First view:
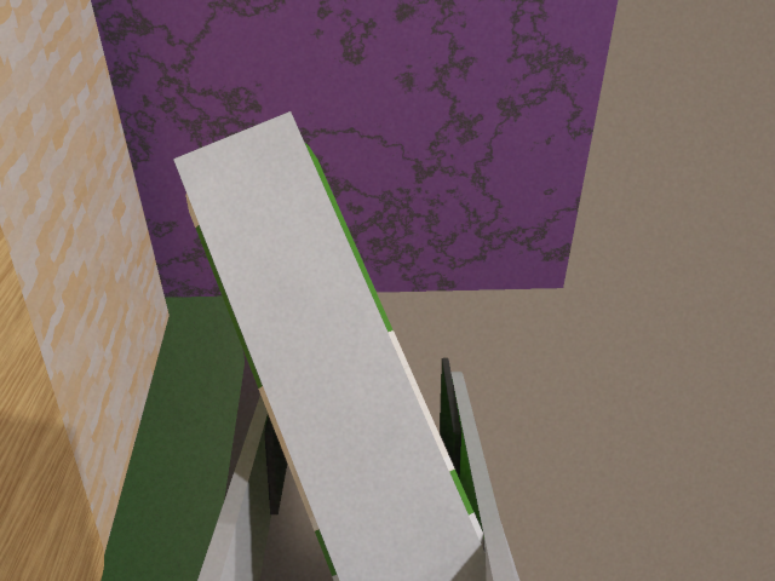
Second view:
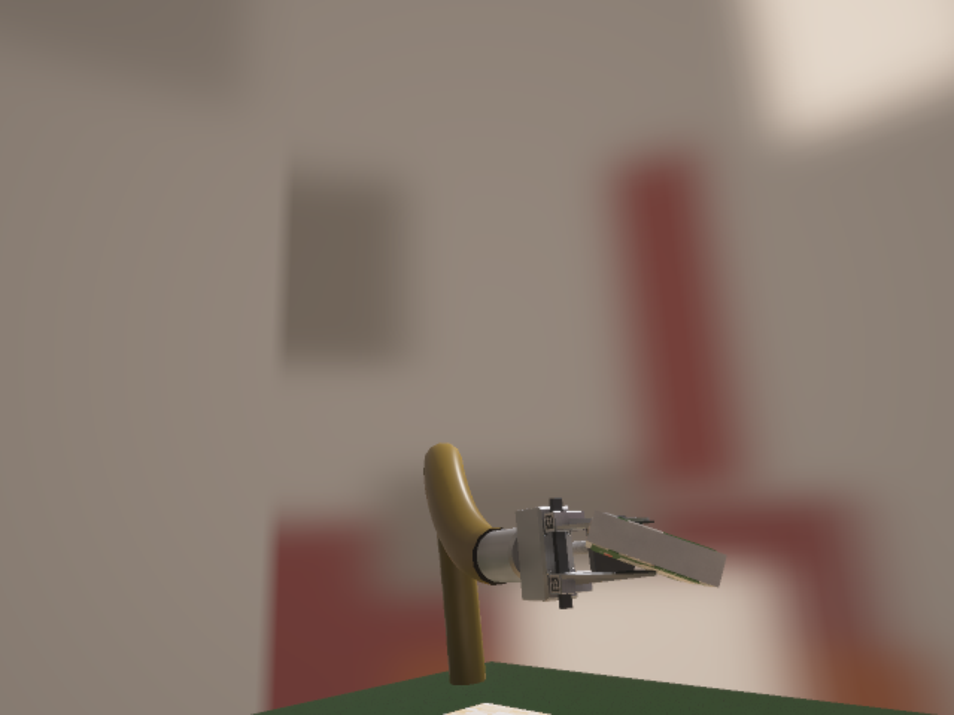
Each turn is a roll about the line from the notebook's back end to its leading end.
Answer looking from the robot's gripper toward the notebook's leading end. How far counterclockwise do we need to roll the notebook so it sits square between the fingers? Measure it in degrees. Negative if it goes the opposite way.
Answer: -23
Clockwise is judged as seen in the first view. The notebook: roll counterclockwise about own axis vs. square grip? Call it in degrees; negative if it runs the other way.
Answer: 23
